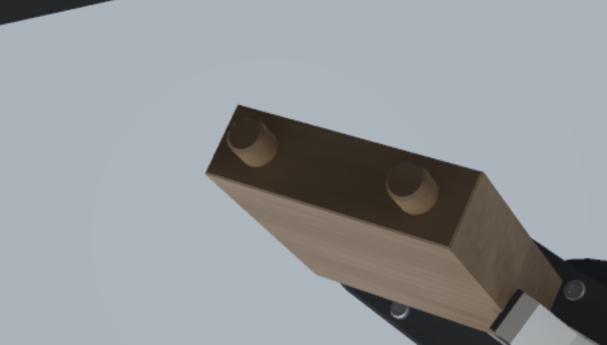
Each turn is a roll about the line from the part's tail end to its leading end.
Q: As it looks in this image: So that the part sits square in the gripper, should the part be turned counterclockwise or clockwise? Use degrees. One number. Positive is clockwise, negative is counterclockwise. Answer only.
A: +16.7
